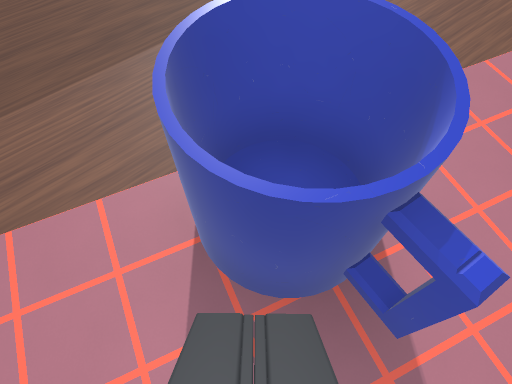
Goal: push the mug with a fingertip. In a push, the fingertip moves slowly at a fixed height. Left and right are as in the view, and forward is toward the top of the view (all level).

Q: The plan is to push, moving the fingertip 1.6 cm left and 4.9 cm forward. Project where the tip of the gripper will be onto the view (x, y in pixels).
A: (196, 158)

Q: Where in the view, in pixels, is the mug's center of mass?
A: (300, 177)

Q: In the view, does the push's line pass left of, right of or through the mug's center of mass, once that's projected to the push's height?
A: Left of it

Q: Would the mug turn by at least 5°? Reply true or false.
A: true

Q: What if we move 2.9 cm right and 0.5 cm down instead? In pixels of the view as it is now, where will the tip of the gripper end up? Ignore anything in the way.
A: (394, 362)

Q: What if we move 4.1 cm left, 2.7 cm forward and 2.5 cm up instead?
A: (17, 175)

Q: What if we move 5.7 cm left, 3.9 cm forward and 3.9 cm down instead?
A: (91, 245)

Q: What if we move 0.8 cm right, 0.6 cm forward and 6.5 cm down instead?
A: (274, 358)

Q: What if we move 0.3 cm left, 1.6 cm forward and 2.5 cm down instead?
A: (242, 305)

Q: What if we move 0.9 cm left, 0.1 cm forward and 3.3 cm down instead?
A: (220, 367)

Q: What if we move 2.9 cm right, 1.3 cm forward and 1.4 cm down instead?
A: (368, 306)

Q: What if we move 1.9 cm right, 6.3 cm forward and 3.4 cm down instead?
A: (305, 182)
